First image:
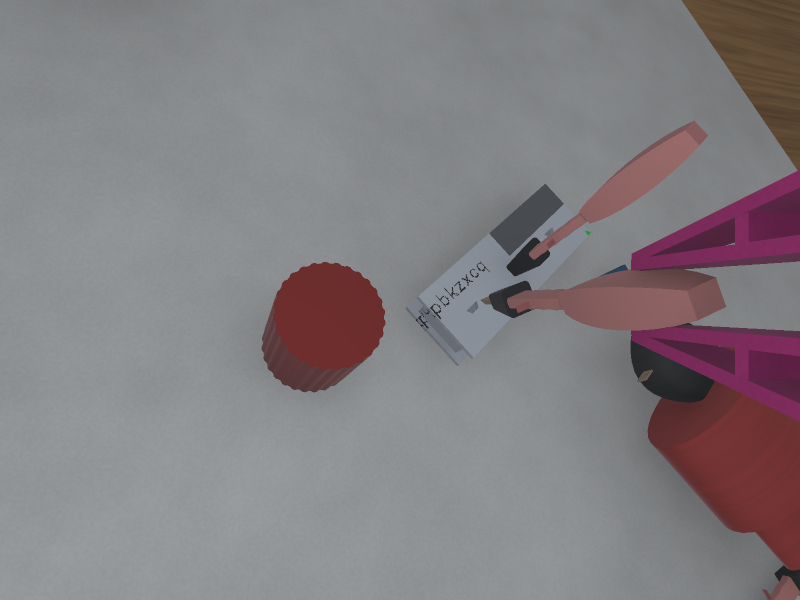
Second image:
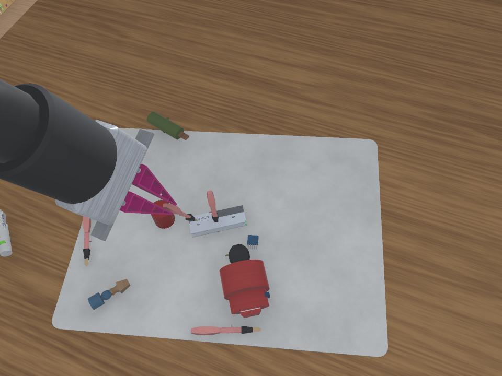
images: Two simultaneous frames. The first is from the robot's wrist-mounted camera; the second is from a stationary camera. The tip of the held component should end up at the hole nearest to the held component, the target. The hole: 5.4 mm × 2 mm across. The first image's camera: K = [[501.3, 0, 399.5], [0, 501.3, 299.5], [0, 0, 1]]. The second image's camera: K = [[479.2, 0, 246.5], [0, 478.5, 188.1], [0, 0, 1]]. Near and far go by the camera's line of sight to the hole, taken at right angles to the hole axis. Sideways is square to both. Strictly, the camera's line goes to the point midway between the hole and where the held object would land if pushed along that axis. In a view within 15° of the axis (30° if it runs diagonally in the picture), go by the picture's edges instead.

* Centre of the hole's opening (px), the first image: (473, 308)
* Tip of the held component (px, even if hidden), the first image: (485, 299)
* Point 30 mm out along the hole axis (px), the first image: (527, 270)
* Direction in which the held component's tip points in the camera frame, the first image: [-0.20, 0.00, 0.98]
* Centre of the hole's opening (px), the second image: (198, 224)
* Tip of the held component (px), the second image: (196, 221)
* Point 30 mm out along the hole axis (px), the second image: (195, 213)
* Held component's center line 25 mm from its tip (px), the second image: (187, 216)
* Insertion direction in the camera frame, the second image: [0.05, 0.52, 0.85]
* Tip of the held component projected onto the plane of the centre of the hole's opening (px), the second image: (197, 224)
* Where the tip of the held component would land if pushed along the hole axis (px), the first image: (470, 310)
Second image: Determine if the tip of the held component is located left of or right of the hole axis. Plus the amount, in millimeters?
1 mm left
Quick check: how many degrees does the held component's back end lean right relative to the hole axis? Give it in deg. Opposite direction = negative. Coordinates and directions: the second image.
-20
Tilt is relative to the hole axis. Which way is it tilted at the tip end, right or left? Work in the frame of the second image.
right
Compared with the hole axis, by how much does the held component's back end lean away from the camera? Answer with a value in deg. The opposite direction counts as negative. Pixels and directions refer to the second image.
-8
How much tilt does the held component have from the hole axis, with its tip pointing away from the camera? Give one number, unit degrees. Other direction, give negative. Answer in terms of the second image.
8
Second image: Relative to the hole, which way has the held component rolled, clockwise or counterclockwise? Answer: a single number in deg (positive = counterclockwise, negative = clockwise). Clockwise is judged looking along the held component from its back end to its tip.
-17
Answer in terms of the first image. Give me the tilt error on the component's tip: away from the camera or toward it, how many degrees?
Away from the camera, 18°
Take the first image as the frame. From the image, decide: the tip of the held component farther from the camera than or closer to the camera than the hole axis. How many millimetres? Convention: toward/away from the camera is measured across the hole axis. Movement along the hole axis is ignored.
2 mm closer
